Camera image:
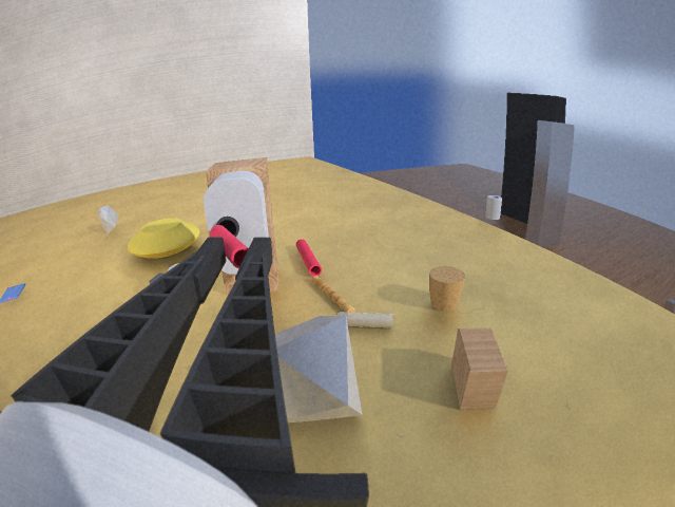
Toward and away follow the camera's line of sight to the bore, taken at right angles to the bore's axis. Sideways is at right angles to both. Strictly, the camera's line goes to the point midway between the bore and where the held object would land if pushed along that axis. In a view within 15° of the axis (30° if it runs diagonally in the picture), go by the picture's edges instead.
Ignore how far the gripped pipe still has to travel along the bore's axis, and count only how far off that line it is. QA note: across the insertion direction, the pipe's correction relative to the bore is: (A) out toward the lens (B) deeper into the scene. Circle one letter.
A

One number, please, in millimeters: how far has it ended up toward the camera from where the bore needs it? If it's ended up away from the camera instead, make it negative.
-3.4 mm

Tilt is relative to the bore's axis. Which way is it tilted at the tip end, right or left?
left

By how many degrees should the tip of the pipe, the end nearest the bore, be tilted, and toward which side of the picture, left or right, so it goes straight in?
15° to the right

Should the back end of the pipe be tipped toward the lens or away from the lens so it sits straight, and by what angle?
Away from the lens, 16°

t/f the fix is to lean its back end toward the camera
false

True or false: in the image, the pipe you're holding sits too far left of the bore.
True

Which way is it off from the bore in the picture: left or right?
Left

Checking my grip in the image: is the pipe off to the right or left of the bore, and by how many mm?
Left, 3.9 mm
